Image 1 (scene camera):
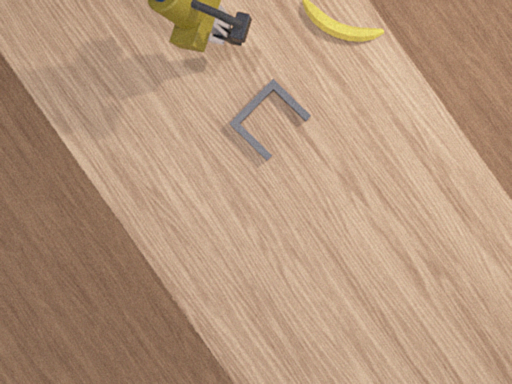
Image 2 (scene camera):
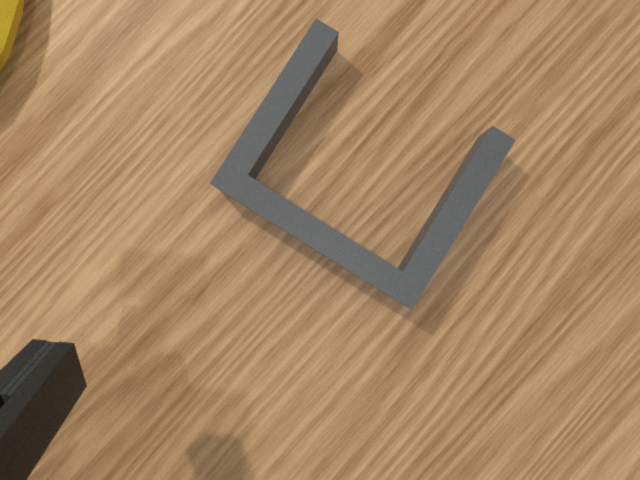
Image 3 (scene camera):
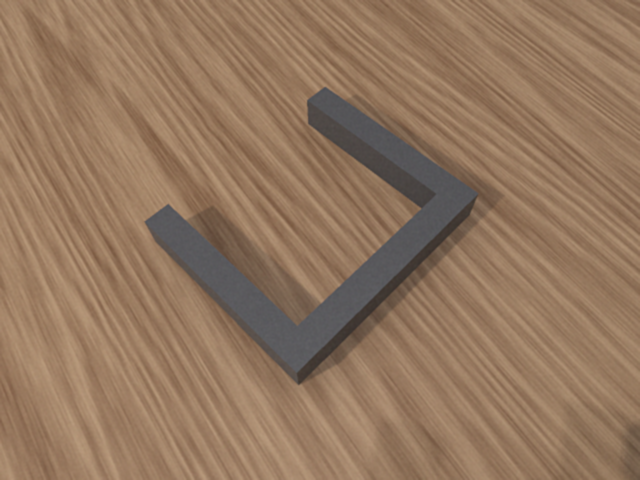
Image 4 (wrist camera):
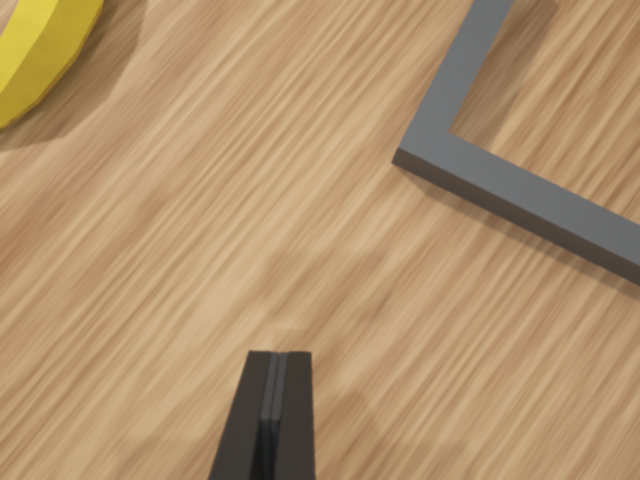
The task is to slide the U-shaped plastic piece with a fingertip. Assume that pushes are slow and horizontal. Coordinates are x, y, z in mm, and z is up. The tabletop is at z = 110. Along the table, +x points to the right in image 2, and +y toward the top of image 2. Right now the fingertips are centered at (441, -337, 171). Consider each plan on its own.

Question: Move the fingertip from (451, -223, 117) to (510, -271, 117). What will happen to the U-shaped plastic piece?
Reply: It slides, and turns counterclockwise by about 15° (seen from above).

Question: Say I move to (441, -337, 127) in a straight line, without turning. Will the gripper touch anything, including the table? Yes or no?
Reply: No

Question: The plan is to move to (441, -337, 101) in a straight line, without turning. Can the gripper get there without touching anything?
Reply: No.
